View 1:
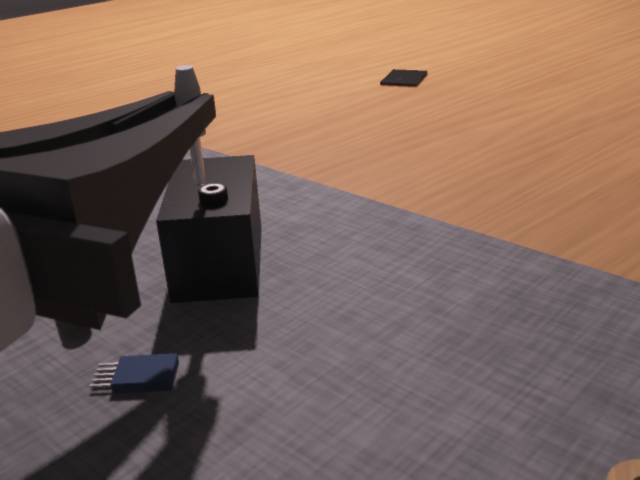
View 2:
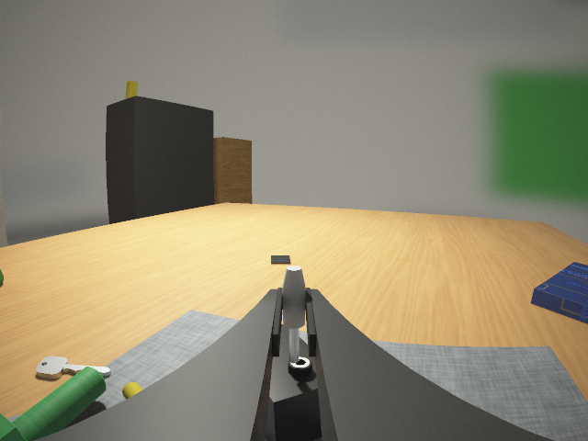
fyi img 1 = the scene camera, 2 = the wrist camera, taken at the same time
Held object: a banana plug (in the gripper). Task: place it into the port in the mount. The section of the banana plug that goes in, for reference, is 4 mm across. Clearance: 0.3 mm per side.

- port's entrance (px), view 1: [212, 188]
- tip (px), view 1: [200, 184]
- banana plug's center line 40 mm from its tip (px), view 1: [184, 68]
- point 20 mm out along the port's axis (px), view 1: [205, 133]
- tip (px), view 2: [294, 361]
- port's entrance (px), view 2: [300, 362]
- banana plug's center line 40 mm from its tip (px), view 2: [293, 268]
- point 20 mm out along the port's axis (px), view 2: [300, 320]
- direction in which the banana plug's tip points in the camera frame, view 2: [0.00, 0.99, 0.17]
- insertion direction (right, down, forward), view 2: [0.00, 0.99, 0.16]
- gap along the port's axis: 2.6 mm
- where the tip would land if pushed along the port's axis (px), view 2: [294, 366]
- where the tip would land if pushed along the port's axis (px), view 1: [201, 190]
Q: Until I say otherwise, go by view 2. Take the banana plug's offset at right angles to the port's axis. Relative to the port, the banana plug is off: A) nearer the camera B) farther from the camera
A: A
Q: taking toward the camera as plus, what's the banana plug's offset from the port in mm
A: +3.0 mm
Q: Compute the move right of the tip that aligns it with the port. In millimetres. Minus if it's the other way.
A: 2.5
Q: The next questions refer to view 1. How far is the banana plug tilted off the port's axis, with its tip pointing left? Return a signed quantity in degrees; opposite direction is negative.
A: 0
